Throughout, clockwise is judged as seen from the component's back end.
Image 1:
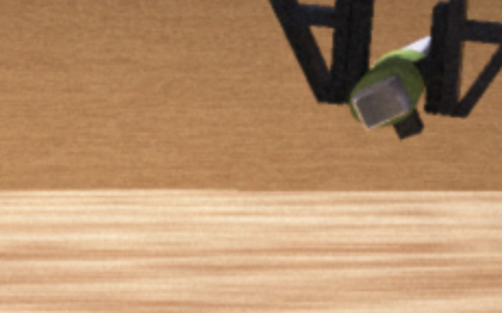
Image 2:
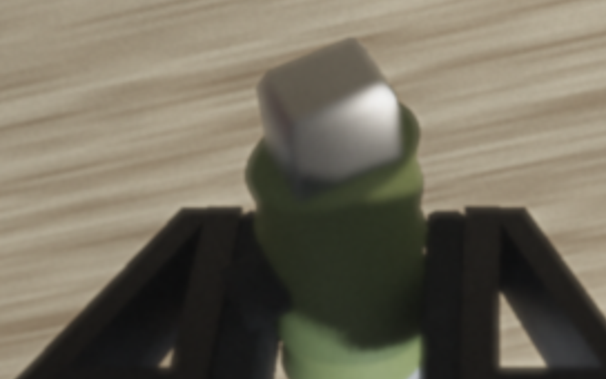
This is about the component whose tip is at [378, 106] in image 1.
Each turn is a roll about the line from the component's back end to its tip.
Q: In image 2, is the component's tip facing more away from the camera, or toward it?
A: Toward

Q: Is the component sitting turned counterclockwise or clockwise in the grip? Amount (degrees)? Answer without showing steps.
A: 30.1 degrees clockwise

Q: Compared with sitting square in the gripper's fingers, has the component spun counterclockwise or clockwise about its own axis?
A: Clockwise
